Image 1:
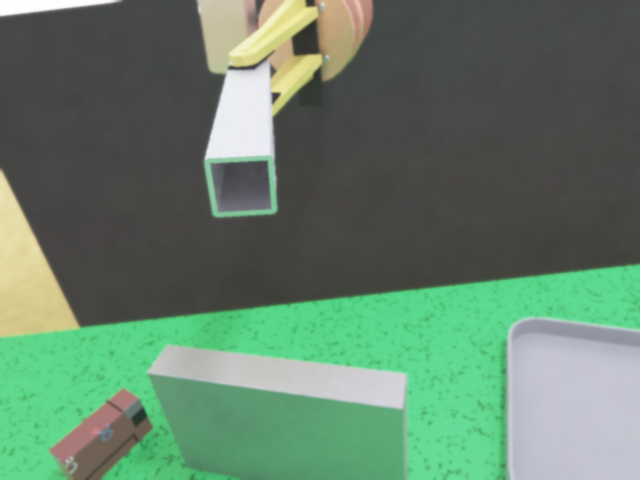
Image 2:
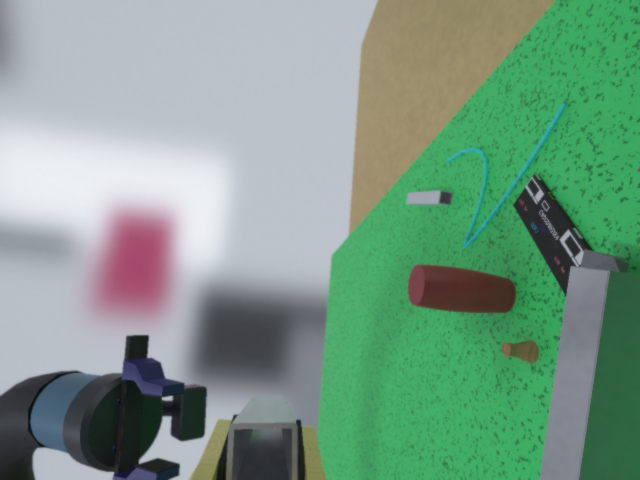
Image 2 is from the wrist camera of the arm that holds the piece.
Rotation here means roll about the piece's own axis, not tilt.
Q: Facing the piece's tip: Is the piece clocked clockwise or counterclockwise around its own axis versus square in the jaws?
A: clockwise
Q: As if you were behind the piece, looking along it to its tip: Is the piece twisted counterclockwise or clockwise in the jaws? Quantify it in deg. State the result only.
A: counterclockwise, 5°
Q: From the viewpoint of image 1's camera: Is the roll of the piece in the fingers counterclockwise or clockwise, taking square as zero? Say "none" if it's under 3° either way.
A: clockwise
